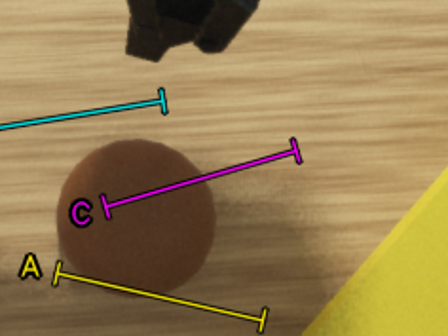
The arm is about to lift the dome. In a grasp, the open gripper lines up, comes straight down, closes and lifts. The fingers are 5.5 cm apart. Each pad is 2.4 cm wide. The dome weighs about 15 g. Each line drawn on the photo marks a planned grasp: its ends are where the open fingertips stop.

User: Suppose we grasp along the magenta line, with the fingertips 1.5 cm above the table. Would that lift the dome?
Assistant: No.
